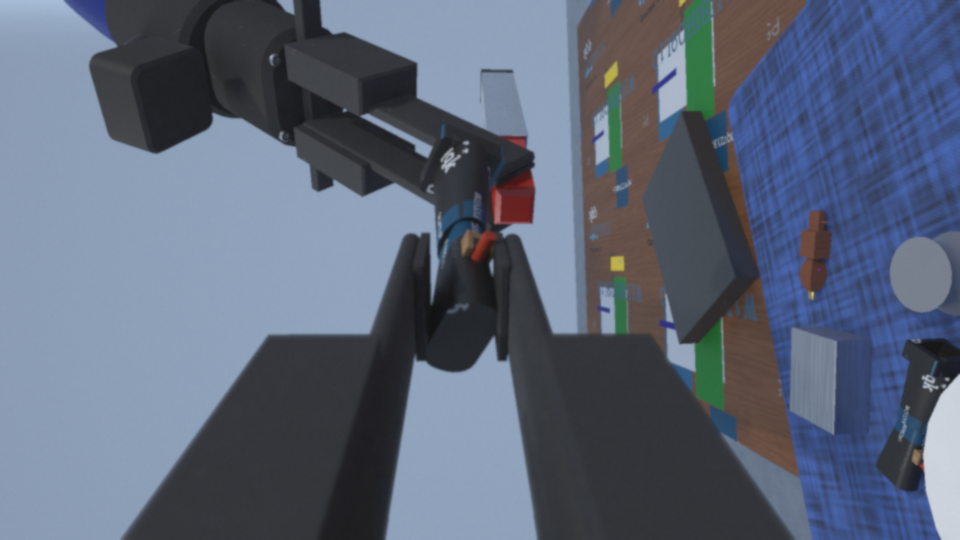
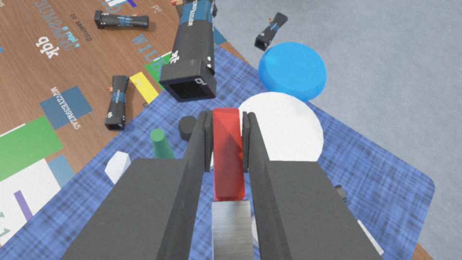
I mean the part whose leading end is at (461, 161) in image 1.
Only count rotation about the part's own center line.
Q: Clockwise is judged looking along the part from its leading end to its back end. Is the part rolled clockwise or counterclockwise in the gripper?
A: counterclockwise
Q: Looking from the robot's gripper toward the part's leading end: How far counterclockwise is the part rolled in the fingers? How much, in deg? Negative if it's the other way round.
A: -23
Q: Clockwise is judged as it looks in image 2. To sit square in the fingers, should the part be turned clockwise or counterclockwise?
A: clockwise
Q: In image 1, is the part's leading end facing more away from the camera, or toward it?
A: away
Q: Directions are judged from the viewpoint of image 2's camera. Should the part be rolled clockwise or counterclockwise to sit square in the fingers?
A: clockwise
